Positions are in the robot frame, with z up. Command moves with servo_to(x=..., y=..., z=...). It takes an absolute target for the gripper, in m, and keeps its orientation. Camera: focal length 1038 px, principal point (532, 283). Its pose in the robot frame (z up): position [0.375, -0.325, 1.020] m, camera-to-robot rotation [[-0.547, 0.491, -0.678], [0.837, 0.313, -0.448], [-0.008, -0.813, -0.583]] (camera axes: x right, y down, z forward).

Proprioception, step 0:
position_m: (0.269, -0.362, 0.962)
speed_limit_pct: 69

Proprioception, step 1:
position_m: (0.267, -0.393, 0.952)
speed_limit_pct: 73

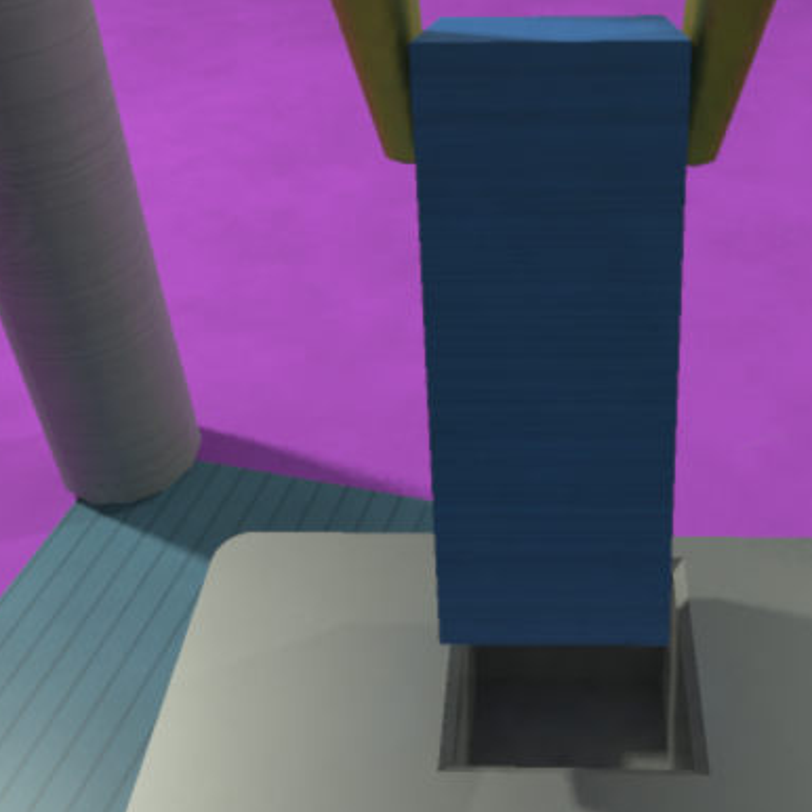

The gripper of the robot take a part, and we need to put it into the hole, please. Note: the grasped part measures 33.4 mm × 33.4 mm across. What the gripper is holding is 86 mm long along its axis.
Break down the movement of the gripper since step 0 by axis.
(-0.002, -0.031, -0.010)

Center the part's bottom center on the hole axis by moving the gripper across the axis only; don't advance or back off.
servo_to(x=0.267, y=-0.389, z=0.952)

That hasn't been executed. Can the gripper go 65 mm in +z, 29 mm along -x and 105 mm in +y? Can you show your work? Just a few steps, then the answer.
Now at (0.267, -0.393, 0.952)
Move by (-0.029, 0.105, 0.065)
x: 0.267 - 0.029 = 0.238
y: -0.393 + 0.105 = -0.288
z: 0.952 + 0.065 = 1.017
=> servo_to(x=0.238, y=-0.288, z=1.017)
